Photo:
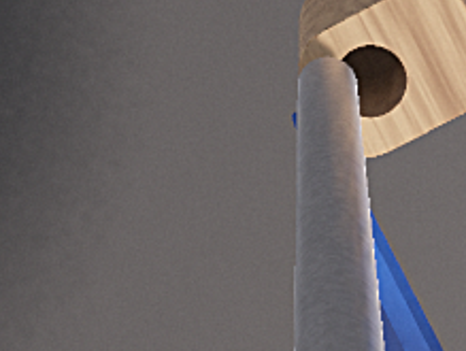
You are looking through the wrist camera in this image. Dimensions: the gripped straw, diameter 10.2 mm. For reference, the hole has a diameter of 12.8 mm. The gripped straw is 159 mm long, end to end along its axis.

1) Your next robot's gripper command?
Shift the gripped straw 7.5 mm right. Then slide it straight in.
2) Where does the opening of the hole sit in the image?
[370, 81]
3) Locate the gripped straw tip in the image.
[327, 86]
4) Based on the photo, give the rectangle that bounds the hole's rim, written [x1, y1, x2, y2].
[333, 45, 406, 117]
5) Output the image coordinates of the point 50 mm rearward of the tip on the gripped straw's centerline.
[331, 179]
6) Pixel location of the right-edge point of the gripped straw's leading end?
[356, 85]
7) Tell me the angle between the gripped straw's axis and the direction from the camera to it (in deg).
15°
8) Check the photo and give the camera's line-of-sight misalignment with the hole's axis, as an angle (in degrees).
14°
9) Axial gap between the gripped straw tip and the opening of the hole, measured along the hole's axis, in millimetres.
Can't tell exactly when looking along the axis: roughly 0 to 28 mm. A side view would settle it.
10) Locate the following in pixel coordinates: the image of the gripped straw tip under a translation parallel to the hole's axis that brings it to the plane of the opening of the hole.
[327, 81]
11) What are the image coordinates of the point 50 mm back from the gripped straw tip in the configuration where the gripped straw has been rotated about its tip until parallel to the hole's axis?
[330, 173]
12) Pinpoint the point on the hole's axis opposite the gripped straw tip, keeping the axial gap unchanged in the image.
[370, 86]
